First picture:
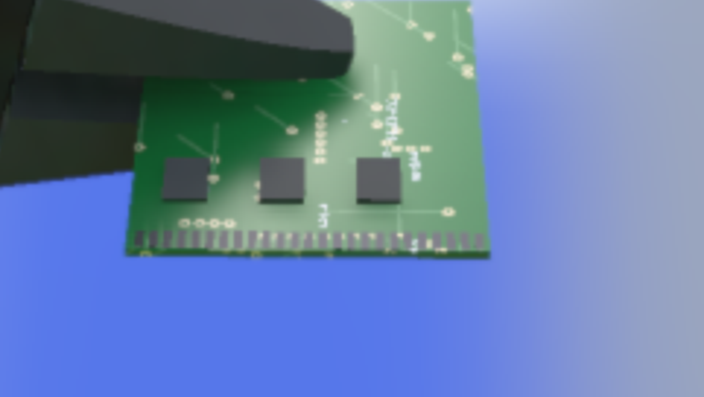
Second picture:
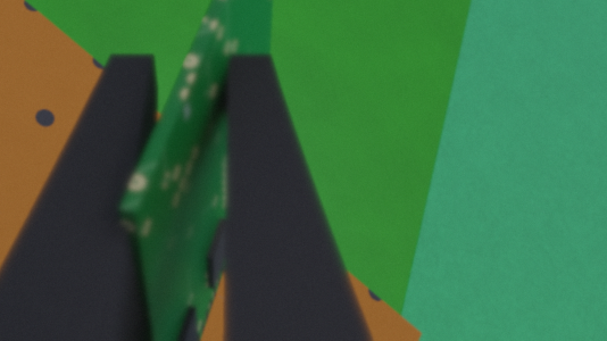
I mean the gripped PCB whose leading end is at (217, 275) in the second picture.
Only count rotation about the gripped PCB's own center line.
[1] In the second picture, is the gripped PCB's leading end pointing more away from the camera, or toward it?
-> Away
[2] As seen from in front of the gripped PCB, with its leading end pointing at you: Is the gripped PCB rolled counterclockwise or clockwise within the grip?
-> Counterclockwise
